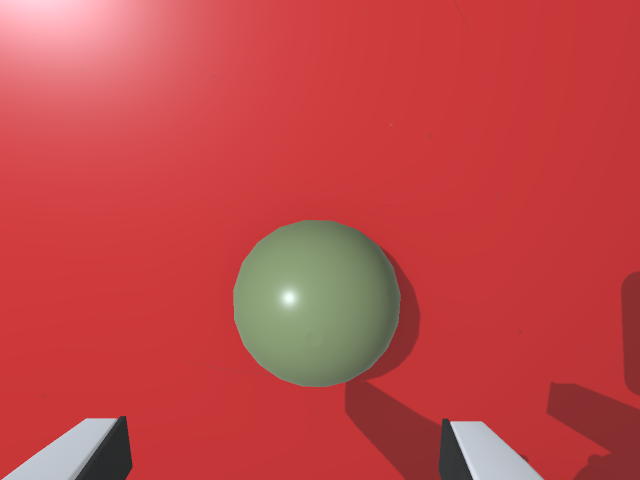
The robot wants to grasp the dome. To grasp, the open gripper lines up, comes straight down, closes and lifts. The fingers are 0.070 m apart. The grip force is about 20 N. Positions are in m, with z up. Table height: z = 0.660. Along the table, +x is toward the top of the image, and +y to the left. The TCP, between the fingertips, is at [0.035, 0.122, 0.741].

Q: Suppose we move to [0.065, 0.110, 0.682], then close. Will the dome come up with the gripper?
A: No.

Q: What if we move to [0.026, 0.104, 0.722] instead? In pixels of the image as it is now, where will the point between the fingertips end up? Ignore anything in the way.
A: [358, 422]

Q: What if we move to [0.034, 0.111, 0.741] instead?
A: [333, 447]

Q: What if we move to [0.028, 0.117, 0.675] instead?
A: [315, 335]

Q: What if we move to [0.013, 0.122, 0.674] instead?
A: [302, 371]
